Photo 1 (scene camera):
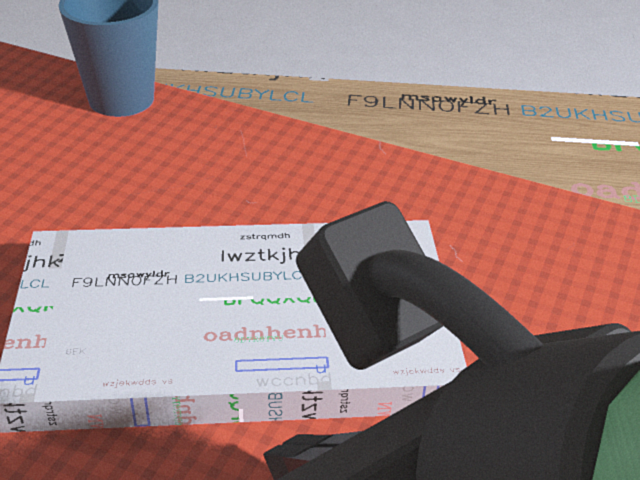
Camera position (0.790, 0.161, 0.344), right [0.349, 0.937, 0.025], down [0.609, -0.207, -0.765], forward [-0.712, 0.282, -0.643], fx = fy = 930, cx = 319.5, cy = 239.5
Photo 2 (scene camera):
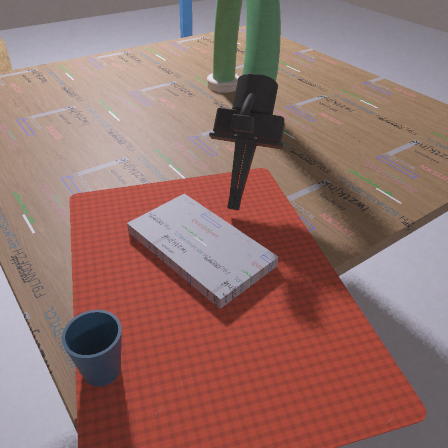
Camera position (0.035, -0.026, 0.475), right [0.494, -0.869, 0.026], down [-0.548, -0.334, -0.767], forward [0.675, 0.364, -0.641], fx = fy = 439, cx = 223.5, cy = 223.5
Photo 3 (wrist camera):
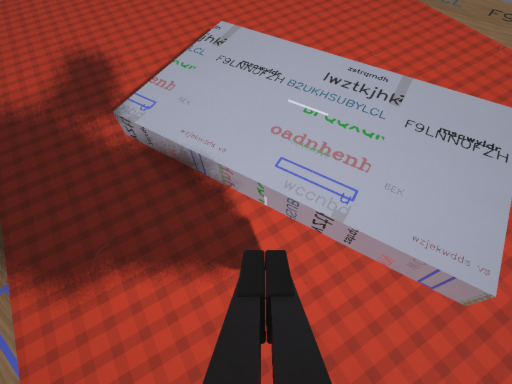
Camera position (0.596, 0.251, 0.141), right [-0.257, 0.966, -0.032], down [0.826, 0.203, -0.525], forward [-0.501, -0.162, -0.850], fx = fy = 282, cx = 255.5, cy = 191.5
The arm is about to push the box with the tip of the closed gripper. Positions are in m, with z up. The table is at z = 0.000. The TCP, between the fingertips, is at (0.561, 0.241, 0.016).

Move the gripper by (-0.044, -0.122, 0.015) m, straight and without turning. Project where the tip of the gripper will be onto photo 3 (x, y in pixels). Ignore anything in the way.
(67, 129)

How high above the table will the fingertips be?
0.031 m

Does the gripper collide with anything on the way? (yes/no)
no

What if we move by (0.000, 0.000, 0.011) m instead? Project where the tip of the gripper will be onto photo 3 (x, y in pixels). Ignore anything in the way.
(264, 261)

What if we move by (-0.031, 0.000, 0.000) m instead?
(279, 208)
